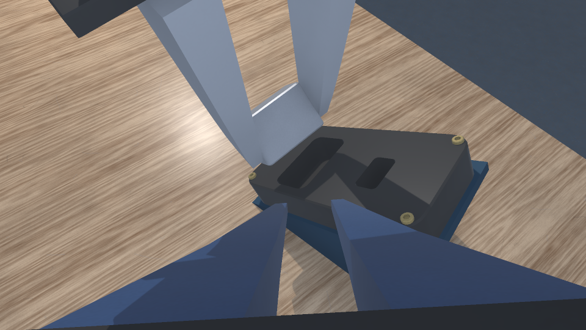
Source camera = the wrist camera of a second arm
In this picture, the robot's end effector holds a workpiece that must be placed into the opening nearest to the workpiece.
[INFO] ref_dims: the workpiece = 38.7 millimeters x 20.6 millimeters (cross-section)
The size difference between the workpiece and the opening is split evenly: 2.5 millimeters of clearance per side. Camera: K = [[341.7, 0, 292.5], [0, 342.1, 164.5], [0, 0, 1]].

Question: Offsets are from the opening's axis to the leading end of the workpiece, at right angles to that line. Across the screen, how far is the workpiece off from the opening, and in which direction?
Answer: 5 mm to the left

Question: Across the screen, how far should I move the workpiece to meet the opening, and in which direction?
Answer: 5 mm to the right

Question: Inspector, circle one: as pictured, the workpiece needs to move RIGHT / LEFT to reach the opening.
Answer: Right

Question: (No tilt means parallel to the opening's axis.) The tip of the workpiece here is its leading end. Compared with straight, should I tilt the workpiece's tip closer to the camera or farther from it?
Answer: Farther from the camera.

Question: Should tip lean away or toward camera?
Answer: away

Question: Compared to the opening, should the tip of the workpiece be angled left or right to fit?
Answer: Left.

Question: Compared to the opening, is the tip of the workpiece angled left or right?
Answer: Right.

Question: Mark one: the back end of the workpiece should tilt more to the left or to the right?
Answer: right

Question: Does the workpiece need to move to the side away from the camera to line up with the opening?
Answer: Yes

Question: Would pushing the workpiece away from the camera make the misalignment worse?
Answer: No

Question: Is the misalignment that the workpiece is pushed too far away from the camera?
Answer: No
